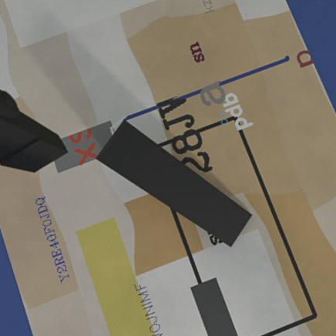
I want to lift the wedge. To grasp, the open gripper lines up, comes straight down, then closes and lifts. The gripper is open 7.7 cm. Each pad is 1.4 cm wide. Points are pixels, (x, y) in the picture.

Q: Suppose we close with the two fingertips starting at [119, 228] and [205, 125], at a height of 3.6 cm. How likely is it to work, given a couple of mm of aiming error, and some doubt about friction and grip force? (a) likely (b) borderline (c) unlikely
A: b
